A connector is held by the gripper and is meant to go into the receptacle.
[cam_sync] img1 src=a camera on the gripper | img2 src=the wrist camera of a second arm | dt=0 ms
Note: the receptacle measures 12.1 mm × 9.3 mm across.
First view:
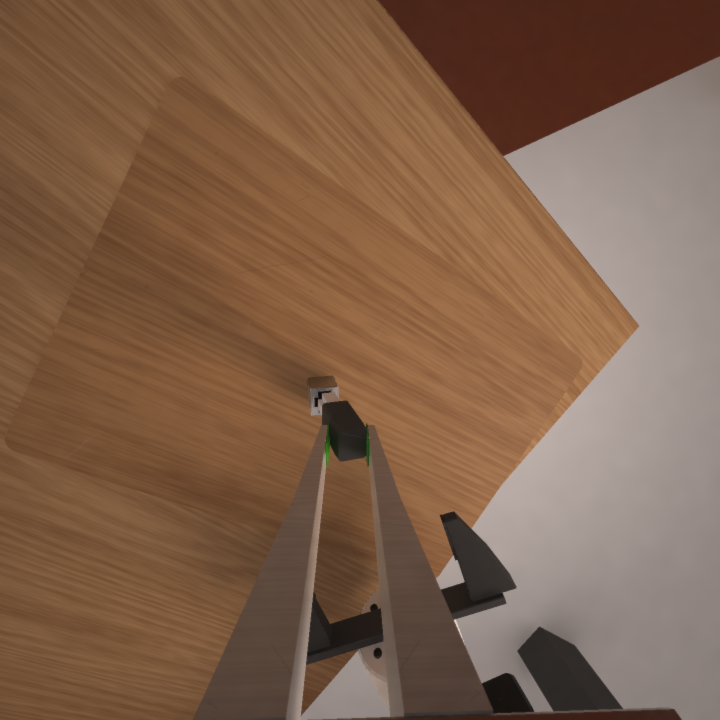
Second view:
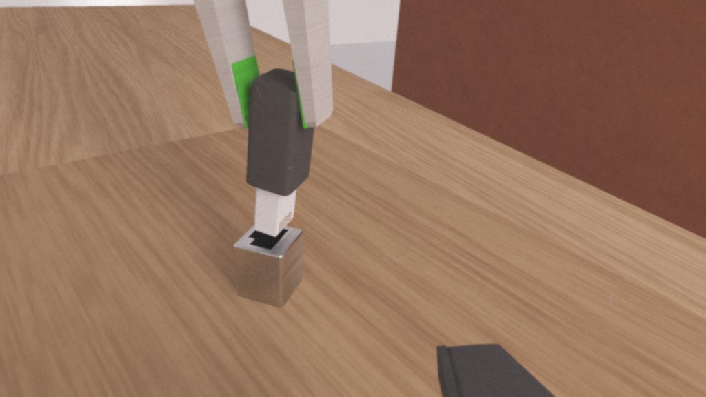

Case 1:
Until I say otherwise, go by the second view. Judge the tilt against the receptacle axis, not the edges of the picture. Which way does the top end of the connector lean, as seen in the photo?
Right
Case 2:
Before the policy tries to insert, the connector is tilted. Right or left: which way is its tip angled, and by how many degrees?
Left, 4.6 degrees
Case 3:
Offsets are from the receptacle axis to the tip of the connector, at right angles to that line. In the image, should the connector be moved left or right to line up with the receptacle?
Left
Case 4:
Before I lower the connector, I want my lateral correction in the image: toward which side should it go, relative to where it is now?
The left.
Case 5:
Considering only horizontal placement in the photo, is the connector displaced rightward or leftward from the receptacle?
It's displaced rightward.
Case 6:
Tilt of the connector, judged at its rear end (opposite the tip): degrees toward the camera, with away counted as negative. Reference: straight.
4.1°
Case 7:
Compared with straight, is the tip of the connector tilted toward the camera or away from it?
The tip is tilted 4.1° away from the camera.
